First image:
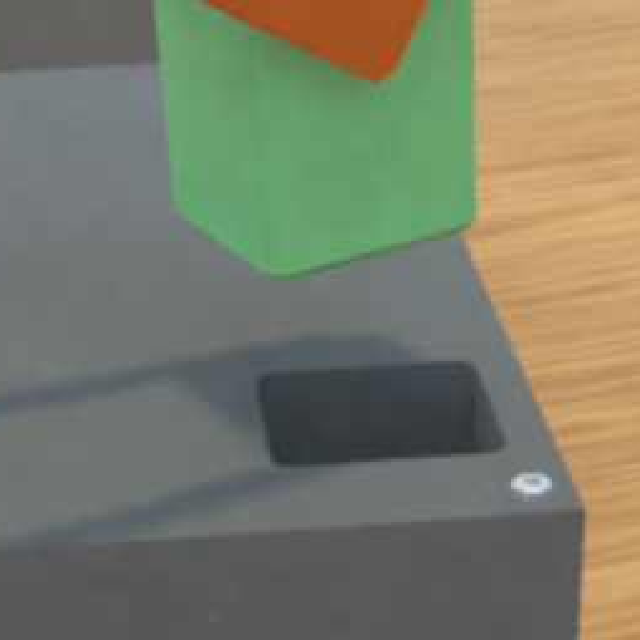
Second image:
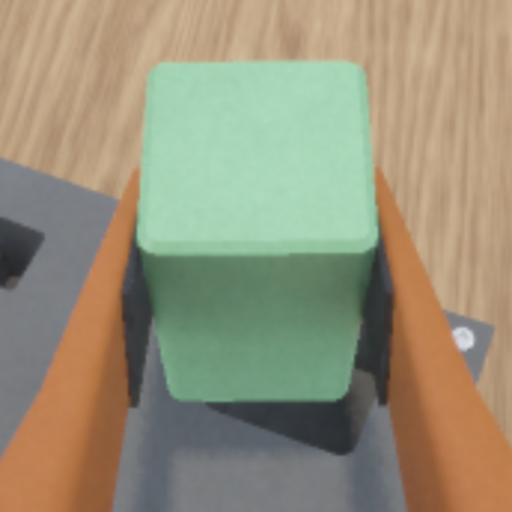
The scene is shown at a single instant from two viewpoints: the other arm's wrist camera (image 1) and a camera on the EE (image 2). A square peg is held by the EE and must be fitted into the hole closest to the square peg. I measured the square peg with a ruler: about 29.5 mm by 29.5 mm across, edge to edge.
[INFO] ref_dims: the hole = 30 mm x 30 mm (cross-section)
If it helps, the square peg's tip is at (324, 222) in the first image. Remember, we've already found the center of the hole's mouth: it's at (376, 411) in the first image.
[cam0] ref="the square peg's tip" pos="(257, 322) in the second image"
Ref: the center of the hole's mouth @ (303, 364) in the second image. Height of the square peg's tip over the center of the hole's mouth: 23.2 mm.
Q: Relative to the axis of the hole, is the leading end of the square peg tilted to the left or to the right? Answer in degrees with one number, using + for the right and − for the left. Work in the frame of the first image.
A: 2
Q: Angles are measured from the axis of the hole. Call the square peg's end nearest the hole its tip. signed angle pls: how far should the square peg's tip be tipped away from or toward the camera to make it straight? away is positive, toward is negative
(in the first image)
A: -2°
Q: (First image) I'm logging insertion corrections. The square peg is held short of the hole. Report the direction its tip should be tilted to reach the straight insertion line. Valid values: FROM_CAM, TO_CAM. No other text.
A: TO_CAM
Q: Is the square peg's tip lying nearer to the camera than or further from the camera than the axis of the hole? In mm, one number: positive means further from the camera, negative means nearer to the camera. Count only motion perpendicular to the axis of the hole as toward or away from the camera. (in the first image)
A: 5.8
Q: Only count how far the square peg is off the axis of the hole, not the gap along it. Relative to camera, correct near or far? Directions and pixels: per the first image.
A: Near
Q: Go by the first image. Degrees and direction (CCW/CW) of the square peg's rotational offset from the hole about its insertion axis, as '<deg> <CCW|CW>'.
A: 23 CCW
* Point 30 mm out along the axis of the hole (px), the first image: (375, 182)
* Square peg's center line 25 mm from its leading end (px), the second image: (257, 252)
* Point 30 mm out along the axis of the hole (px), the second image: (306, 286)
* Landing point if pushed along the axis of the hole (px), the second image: (260, 378)
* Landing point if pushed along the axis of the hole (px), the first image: (327, 394)
